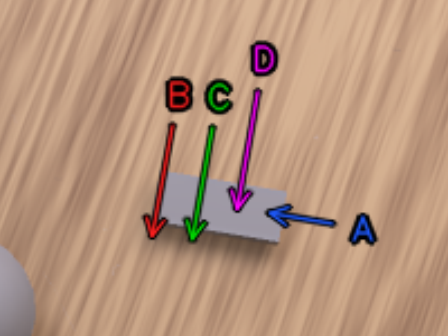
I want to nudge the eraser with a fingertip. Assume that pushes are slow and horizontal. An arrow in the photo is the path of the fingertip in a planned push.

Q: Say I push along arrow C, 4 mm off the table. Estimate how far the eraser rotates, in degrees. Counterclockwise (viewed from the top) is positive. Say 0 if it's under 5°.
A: 57
